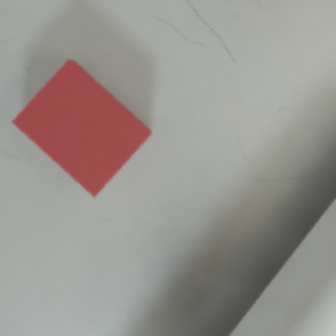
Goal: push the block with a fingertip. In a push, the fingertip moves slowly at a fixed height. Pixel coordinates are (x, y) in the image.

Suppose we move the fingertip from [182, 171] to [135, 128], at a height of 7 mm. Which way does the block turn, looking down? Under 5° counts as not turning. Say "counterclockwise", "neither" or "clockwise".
counterclockwise
